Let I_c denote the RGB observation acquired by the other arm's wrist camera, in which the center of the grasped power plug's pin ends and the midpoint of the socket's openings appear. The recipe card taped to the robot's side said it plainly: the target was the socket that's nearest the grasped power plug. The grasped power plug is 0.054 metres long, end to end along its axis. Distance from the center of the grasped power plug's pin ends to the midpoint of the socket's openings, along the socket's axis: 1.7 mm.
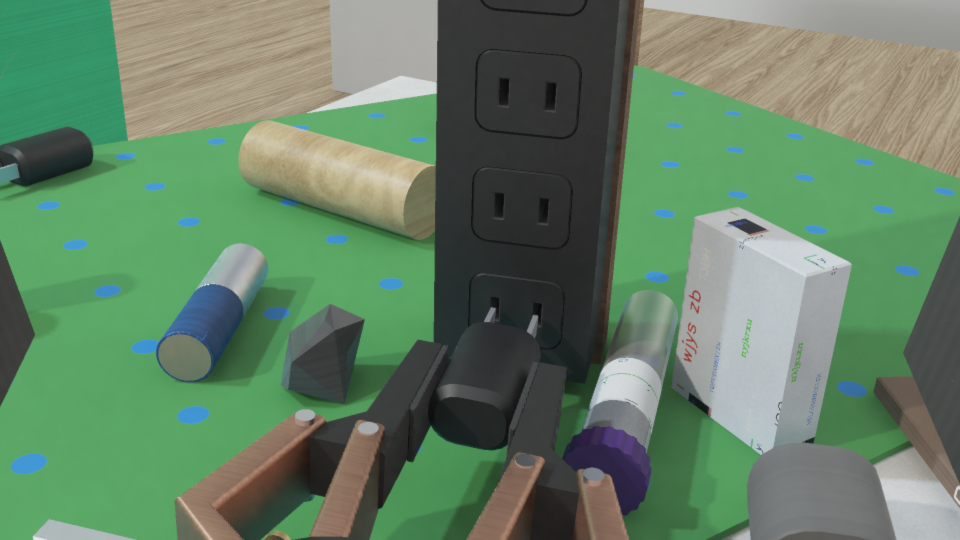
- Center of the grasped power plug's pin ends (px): (513, 320)
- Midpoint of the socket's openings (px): (515, 311)
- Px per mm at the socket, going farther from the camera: 2.9
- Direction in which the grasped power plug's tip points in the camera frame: [0.23, -0.42, 0.88]
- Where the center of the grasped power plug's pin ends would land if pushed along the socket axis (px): (515, 317)
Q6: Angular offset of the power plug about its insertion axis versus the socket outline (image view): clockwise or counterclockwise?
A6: clockwise
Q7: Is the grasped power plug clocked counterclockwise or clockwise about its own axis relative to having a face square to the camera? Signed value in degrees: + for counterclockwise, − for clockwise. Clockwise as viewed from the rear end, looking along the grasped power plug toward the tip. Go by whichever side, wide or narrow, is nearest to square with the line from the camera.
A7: +15.1
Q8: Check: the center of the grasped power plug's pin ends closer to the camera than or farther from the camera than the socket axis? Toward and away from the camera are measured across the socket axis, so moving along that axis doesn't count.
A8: Farther
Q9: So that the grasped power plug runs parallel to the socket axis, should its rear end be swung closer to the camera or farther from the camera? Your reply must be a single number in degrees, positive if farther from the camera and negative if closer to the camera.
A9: 0.0
